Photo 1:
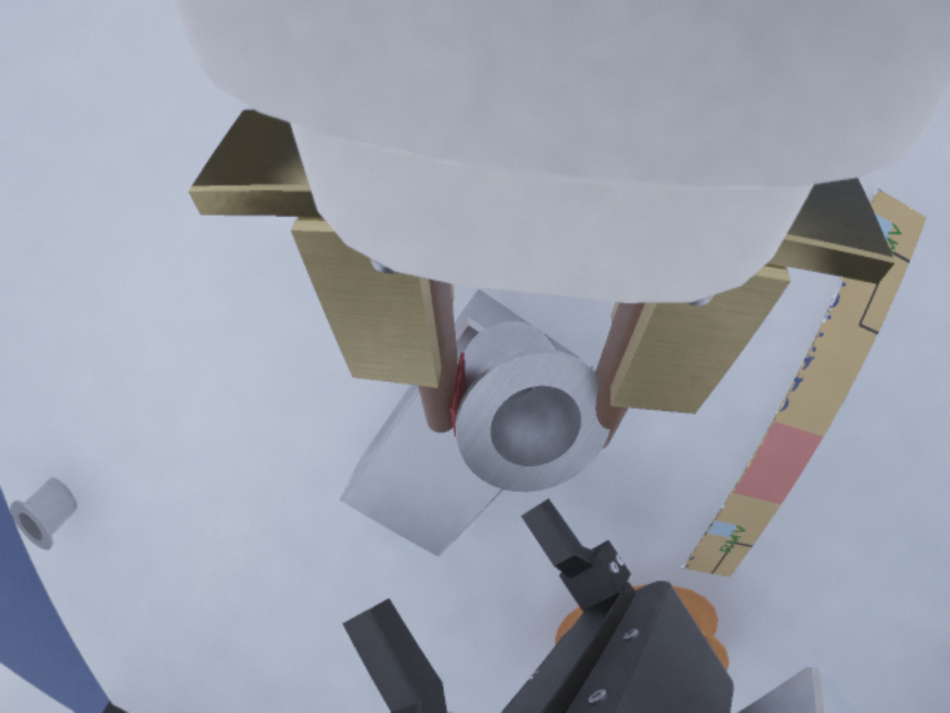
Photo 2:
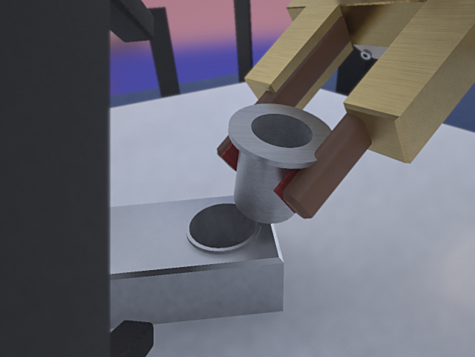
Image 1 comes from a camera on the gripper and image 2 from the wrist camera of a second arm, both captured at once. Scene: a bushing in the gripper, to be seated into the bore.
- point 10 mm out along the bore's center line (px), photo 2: (220, 203)
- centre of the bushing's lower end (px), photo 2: (265, 198)
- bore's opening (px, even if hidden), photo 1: (492, 413)
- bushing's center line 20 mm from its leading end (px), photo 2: (274, 159)
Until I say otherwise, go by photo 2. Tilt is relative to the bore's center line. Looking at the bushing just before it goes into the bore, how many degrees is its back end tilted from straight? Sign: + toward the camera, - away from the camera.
+11°
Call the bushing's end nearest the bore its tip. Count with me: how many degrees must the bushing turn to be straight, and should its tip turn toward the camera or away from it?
11 degrees, toward the camera.
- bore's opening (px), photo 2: (223, 223)
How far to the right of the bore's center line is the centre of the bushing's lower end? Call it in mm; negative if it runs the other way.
+18
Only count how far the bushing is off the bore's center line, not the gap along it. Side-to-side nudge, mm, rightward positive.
-18 mm
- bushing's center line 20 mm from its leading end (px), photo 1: (524, 400)
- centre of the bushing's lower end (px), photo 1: (508, 366)
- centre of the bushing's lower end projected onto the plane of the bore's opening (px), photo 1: (510, 358)
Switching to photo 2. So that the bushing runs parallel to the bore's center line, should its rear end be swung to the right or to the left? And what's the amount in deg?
left, 9°
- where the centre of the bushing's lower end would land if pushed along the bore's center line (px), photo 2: (265, 209)
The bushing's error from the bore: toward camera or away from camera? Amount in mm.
Away from camera, 7 mm.
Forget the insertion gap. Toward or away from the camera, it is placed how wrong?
Too far away from the camera
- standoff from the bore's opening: 6 mm
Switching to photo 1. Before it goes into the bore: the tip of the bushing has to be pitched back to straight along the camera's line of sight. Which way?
Toward the lens
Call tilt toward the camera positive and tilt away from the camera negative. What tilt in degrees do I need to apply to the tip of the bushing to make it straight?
+3°
